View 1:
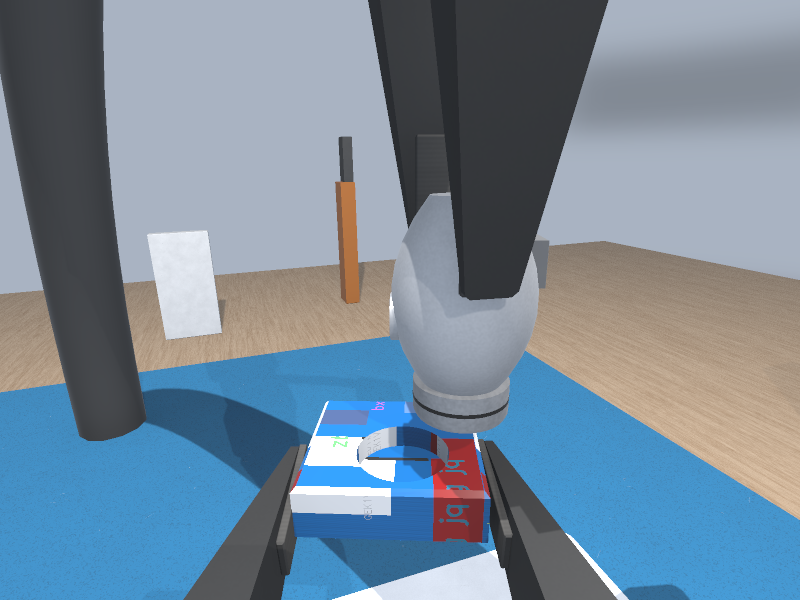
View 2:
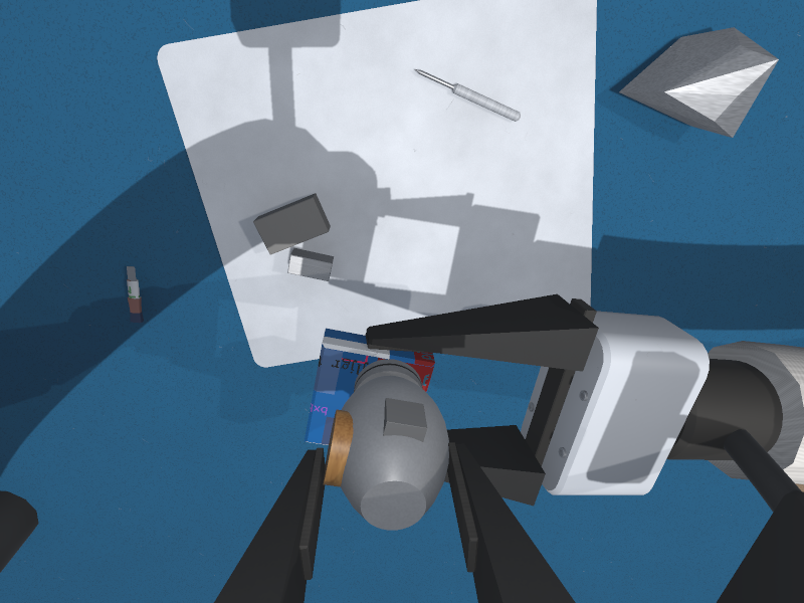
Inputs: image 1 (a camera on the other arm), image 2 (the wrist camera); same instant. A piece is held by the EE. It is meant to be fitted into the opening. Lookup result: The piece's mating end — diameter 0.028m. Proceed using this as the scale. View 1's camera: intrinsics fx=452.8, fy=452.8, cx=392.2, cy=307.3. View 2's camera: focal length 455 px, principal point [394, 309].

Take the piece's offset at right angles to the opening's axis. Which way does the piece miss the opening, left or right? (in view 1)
right

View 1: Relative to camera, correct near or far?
Near
